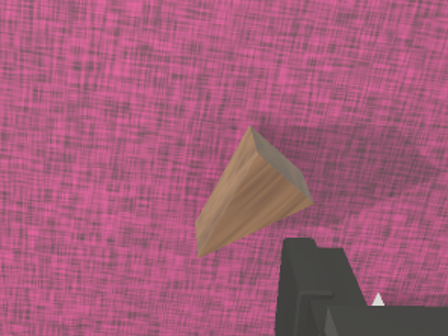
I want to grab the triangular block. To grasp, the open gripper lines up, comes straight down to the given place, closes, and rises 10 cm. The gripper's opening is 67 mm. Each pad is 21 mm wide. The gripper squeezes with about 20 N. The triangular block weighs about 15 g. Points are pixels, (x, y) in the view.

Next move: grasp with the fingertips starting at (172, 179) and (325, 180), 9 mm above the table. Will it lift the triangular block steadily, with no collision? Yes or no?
Yes
